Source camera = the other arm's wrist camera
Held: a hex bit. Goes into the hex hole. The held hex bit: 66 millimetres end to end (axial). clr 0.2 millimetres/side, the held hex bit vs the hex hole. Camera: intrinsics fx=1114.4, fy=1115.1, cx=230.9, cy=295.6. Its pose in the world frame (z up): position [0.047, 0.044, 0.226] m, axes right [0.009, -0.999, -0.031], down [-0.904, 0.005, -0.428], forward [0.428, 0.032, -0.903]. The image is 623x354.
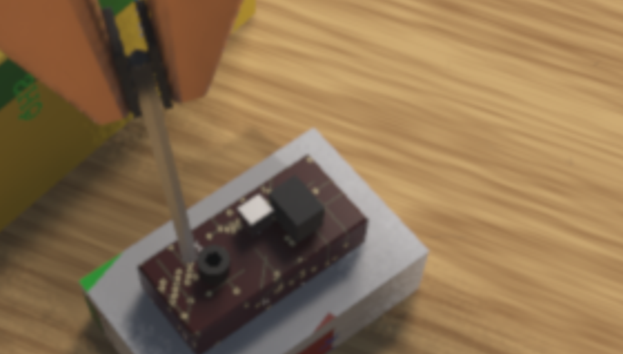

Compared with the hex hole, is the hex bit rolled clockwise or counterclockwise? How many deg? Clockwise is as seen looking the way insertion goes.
Hard to tell from this view: probably between 42° clockwise and 7° clockwise. A closer look or another angle would help.

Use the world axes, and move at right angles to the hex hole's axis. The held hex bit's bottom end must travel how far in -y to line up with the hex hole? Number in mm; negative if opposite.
3.7

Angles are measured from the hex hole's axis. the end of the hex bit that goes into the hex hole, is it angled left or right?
right

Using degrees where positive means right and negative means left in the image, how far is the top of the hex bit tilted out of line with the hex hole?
-2°

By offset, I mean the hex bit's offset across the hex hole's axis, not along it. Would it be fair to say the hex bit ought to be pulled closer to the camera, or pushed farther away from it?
pushed

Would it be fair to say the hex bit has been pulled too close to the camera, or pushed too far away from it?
pulled

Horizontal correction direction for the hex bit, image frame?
right

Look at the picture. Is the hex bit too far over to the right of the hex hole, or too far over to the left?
left

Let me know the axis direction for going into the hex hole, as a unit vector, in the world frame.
[0.00, 0.00, -1.00]

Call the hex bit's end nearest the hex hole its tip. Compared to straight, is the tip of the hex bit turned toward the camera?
No

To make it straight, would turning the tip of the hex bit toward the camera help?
Yes
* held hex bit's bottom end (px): (189, 256)
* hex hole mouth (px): (213, 259)
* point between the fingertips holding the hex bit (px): (147, 91)
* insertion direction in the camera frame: [0.03, 0.43, 0.90]
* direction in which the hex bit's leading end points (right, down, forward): [0.07, 0.35, 0.93]
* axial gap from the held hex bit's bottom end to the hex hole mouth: 11.3 mm
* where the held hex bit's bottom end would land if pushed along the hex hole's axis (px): (193, 283)
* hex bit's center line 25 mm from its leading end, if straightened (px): (179, 185)
